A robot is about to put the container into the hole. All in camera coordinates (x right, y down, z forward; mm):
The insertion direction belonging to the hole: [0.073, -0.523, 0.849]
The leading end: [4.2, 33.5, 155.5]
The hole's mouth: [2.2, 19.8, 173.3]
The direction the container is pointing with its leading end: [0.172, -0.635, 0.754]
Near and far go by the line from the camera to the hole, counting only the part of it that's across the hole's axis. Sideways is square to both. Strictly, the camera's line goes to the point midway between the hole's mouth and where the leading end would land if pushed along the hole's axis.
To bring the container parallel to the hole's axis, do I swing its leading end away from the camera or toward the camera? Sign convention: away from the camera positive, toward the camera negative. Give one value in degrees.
8.7
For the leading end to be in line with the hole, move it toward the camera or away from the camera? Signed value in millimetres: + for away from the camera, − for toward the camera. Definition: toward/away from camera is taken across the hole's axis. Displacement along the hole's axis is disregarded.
-2
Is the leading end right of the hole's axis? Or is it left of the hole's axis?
right
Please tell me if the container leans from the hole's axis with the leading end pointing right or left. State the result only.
right
